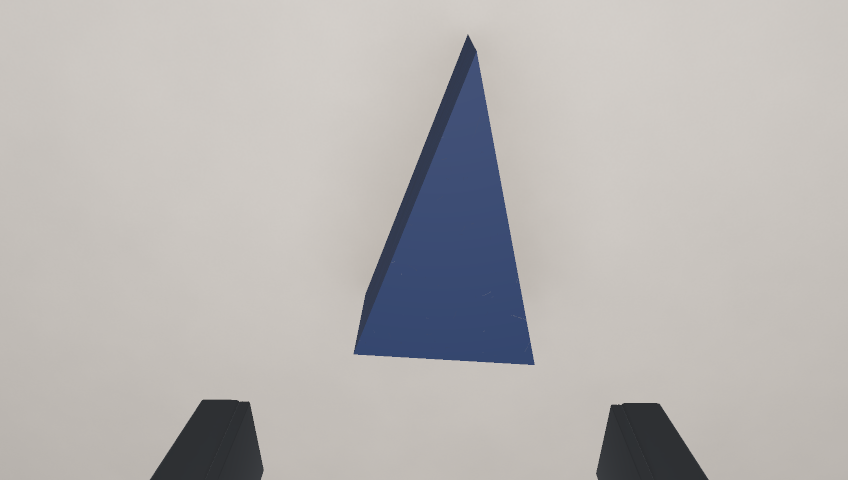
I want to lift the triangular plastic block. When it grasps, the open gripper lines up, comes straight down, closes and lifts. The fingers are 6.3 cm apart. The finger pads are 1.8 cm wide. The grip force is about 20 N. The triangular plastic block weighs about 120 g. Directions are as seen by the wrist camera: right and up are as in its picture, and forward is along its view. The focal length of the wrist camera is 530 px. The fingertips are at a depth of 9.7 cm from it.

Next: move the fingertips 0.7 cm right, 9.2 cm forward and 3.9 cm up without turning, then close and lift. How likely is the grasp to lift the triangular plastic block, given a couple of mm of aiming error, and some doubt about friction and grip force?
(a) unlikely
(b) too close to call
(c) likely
c

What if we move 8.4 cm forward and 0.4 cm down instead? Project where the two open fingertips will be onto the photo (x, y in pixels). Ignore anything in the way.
[335, 357] and [519, 358]

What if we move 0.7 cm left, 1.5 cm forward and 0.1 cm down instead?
[246, 414] and [545, 417]

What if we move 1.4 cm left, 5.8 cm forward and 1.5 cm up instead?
[273, 311] and [488, 312]

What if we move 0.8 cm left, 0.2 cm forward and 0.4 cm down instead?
[217, 454] and [555, 457]
